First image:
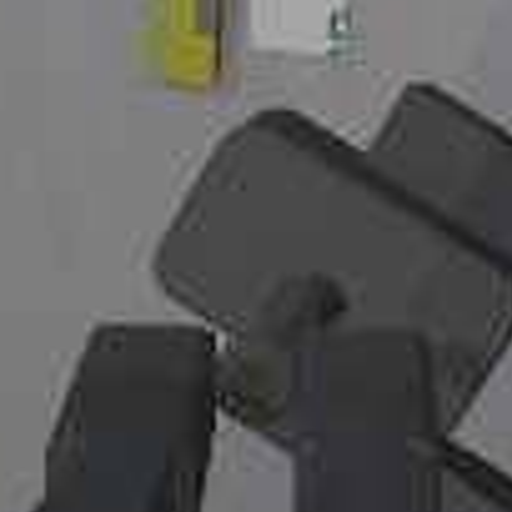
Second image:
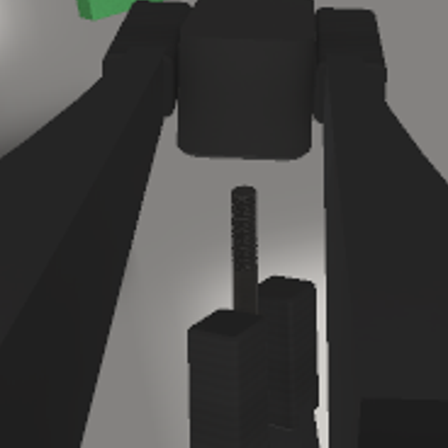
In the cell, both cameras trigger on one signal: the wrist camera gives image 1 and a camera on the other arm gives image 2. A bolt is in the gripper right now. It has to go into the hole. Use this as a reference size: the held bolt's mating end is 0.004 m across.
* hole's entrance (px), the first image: [316, 303]
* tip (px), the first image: [298, 296]
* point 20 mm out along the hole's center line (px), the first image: [284, 358]
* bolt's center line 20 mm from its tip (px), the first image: [260, 371]
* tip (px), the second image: [243, 190]
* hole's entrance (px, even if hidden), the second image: [263, 119]
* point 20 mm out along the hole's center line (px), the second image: [258, 248]
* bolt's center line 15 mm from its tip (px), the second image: [245, 285]
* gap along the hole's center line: 0.0117 m
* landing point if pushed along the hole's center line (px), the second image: [246, 115]
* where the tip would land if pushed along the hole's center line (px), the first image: [316, 268]

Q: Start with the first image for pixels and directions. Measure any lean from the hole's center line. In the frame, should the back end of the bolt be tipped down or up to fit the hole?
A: up

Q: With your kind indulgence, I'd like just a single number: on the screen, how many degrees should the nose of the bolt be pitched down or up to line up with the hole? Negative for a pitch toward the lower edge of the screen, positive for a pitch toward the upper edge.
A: -3°

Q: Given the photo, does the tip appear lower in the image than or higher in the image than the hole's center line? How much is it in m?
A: higher, 0.0031 m

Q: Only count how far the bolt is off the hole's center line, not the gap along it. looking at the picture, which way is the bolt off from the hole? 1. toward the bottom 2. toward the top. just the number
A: 2

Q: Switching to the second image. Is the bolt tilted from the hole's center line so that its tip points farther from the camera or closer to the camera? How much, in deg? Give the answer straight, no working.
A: farther, 2°
